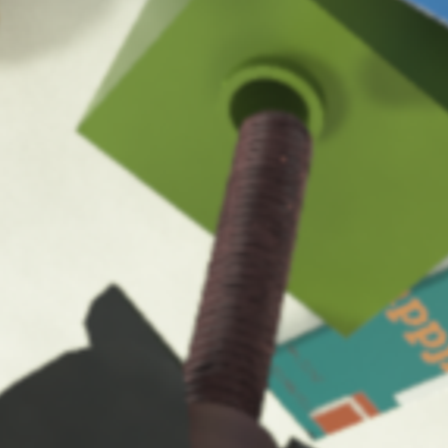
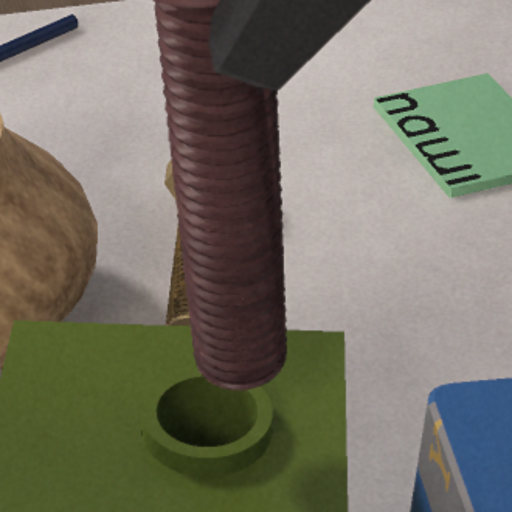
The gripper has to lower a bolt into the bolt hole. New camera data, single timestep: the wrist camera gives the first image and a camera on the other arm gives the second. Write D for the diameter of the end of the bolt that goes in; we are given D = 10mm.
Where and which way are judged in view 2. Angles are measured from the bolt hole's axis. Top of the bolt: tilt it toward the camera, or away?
Away
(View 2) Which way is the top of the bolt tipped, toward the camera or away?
toward
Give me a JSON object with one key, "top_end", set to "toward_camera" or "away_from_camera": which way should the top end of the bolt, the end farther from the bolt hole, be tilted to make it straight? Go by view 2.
{"top_end": "away_from_camera"}
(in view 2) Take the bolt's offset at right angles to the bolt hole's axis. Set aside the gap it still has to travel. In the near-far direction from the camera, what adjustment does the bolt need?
Move it farther from the camera.
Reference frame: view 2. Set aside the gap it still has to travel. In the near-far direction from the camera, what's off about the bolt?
It's too near the camera.
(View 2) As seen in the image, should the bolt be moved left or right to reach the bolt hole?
Left
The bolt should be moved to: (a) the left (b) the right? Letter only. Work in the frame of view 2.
a
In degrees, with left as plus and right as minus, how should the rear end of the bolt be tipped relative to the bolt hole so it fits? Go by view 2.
-4°
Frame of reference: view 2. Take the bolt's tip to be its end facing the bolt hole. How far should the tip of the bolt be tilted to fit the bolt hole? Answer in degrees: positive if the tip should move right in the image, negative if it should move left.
-4°
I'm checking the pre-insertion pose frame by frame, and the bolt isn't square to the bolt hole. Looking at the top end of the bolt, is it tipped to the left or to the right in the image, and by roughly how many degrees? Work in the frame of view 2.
To the left, about 4°
